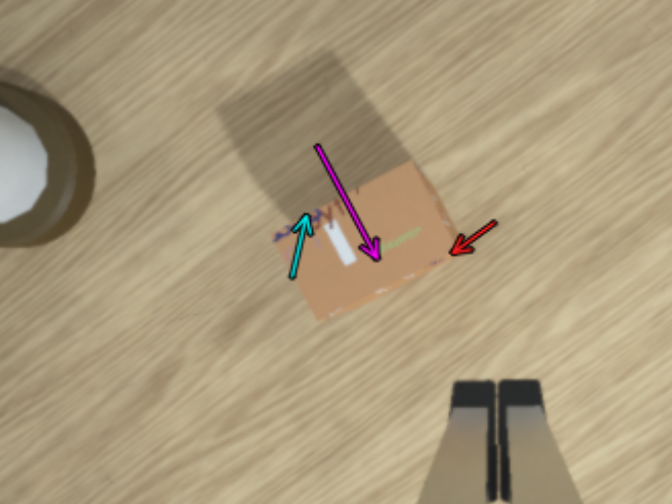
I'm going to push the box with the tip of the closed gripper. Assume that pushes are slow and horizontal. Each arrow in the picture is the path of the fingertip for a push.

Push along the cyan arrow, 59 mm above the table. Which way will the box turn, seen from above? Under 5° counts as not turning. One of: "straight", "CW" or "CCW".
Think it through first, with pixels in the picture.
The push goes from [292, 276] to [306, 216].
In the picture, it goes mostly up.
The center of mass is at [384, 243].
The push's line passes left of the center of mass.
Pushing up, left of the center of mass, turns it clockwise.
Answer: CW
